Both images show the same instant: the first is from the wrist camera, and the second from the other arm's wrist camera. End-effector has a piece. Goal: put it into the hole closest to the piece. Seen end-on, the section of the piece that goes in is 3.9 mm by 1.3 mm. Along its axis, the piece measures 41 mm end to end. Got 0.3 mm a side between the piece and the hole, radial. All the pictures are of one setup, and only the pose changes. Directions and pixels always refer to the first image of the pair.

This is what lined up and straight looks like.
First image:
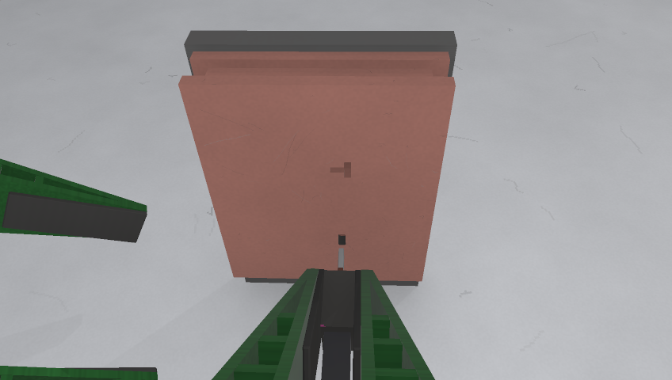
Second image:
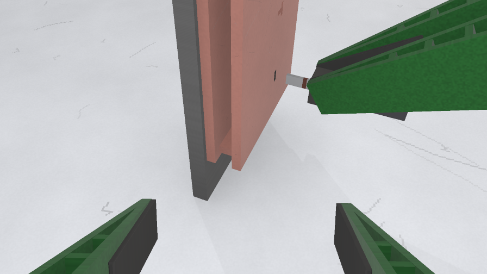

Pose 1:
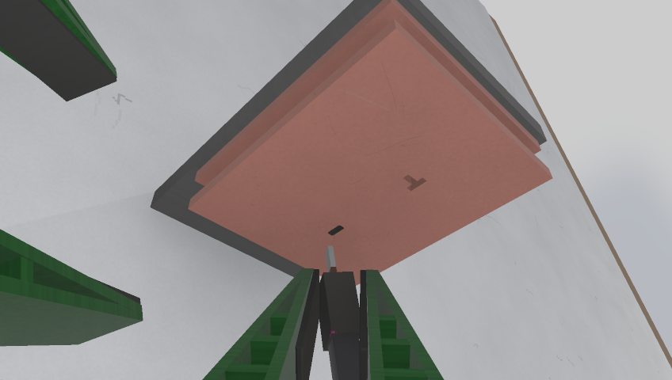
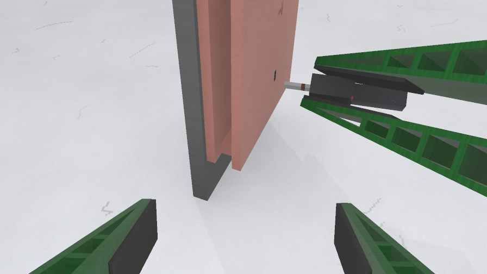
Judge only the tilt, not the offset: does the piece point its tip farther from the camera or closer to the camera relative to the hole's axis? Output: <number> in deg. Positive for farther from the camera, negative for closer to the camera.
-5

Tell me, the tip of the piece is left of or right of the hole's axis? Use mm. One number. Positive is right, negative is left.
-1.8

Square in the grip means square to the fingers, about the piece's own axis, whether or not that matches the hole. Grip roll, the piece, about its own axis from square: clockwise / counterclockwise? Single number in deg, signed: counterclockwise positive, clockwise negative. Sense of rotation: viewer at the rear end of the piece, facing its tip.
-13

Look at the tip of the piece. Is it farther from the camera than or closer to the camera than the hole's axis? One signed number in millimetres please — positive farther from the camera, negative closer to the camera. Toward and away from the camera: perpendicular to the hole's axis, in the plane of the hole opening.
3.2
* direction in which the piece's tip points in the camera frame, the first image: [-0.14, -0.80, 0.59]

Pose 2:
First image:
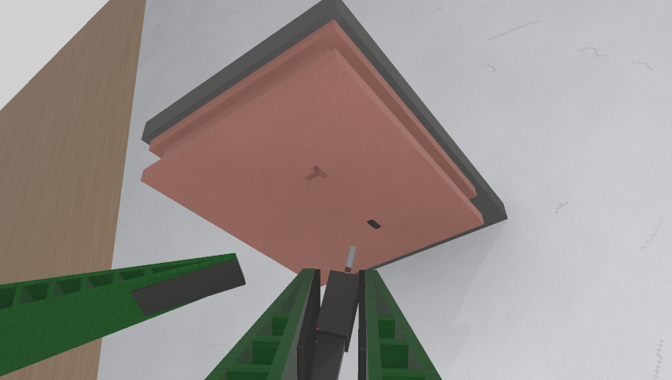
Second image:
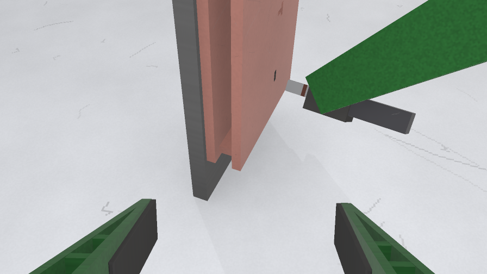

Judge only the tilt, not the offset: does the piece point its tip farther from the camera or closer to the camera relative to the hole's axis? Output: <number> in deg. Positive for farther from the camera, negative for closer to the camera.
-1

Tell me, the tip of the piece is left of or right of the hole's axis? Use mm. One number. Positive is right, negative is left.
-5.7

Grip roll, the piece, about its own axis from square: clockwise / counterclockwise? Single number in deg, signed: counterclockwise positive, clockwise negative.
0

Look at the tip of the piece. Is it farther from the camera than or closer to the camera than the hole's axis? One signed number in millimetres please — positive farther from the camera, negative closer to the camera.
1.5
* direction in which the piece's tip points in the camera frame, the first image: [0.22, -0.79, 0.57]

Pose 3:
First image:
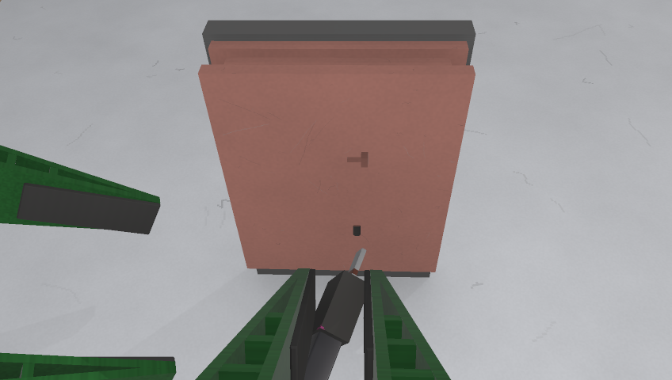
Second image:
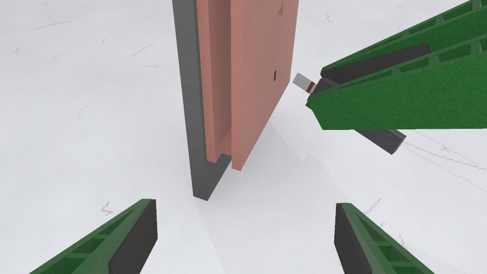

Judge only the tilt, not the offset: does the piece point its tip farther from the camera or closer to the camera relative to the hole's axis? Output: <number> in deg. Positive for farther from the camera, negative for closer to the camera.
-9

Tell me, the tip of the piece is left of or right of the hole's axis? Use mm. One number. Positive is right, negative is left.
1.2

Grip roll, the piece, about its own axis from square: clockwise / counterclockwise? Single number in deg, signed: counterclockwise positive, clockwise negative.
-25

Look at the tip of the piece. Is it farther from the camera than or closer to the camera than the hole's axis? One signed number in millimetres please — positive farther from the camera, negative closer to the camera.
-0.4
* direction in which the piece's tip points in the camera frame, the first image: [0.36, -0.77, 0.53]

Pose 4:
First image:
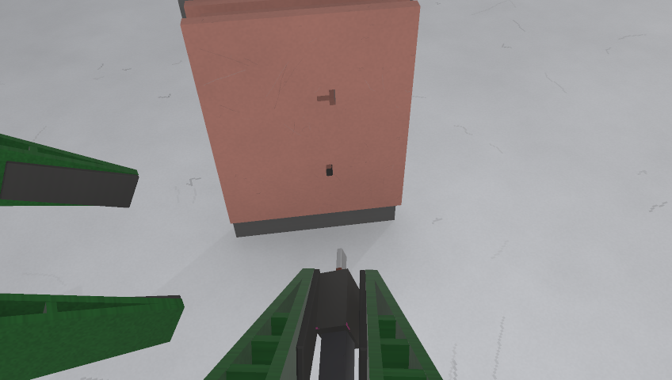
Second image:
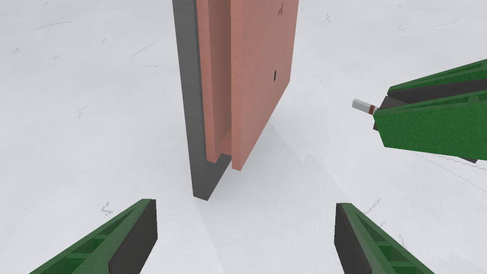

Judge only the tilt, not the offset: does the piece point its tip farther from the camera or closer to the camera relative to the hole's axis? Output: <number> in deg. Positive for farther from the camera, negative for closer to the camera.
0

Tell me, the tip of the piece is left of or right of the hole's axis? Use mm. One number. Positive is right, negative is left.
-0.5

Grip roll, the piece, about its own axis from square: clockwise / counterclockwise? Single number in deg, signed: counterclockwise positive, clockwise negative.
18

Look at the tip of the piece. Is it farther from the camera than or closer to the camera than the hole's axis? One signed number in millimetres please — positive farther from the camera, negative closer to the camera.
2.8
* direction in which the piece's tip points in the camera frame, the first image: [0.04, -0.72, 0.70]
